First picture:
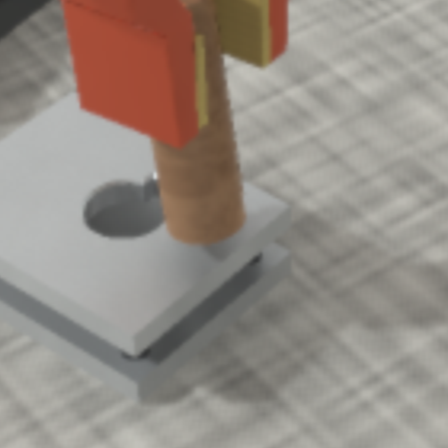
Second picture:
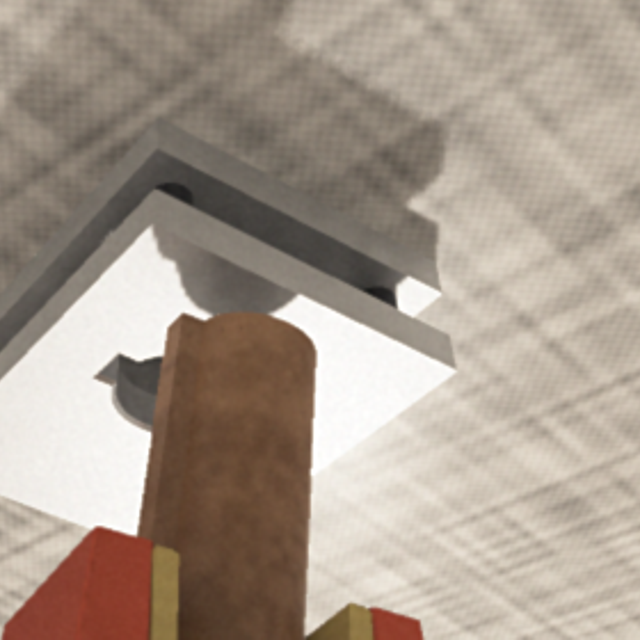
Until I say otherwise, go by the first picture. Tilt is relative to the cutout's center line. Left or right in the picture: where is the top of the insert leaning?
Left
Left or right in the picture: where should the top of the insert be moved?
Right
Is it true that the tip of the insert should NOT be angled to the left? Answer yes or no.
no
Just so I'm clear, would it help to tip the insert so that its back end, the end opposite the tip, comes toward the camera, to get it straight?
Yes
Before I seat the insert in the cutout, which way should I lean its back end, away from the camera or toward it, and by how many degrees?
Toward the camera, by 6.6 degrees.
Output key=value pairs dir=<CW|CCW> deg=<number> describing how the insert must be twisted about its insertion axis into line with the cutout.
dir=CW deg=6.6
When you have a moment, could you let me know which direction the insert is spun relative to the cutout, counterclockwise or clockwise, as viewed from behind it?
Counterclockwise
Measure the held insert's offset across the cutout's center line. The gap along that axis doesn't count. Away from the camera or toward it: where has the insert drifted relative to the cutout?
Toward it
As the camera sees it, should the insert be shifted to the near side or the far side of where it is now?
the far side
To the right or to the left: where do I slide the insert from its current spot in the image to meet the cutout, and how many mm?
To the left, 13.6 mm
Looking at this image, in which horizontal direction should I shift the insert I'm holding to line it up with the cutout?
To the left.
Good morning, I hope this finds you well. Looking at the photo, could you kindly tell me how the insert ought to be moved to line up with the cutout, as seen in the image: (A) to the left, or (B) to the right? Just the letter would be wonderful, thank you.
A
